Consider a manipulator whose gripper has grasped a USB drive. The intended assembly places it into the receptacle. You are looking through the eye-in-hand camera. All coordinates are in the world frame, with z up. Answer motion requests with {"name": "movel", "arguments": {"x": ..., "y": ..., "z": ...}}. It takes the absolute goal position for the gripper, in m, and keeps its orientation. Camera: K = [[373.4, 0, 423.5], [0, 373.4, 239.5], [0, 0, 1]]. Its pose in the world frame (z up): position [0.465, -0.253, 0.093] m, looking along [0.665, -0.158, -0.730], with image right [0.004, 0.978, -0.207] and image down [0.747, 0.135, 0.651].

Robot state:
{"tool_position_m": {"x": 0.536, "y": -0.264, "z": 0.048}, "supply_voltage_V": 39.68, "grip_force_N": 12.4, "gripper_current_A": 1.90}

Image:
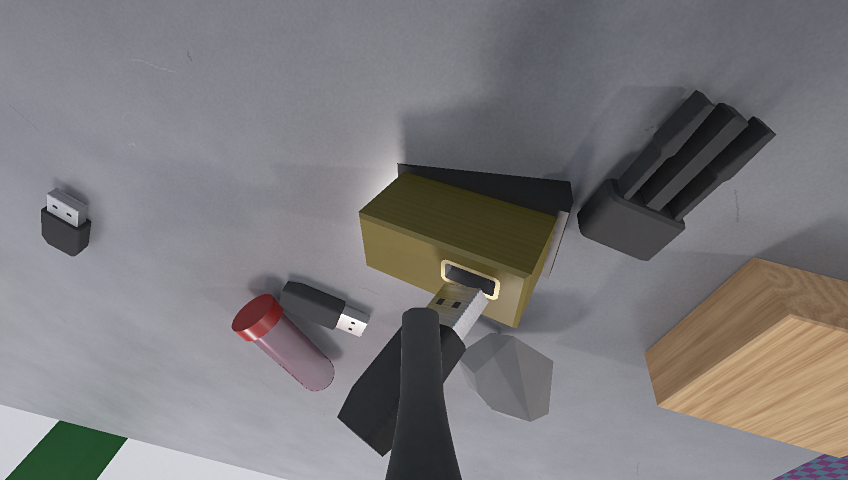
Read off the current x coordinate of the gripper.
0.536 m
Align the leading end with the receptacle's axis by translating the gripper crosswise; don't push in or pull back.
{"name": "movel", "arguments": {"x": 0.534, "y": -0.264, "z": 0.048}}
